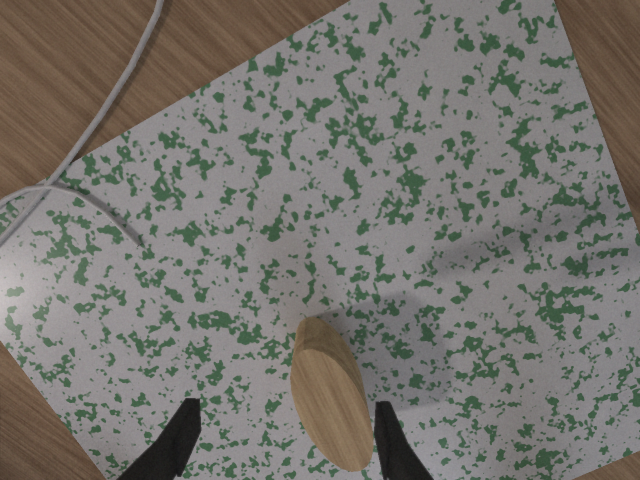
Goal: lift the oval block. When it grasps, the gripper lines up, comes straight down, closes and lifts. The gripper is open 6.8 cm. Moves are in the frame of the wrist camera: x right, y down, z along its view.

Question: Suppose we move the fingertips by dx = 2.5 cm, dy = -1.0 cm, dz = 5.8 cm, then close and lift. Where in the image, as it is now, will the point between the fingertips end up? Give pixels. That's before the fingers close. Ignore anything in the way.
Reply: (342, 346)

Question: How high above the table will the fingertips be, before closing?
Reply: 2.8 cm

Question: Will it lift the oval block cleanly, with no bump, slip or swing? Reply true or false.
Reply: true

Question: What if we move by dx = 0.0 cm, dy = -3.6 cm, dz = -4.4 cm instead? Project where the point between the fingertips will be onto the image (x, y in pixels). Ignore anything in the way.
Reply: (273, 362)

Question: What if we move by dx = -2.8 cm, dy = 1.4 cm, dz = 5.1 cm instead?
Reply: (243, 395)

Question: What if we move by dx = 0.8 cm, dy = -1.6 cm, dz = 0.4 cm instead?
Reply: (307, 372)

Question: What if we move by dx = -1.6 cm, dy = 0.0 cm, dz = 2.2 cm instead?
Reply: (257, 392)

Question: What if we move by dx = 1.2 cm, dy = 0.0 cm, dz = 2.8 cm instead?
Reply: (318, 387)

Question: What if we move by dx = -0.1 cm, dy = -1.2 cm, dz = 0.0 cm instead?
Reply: (285, 384)
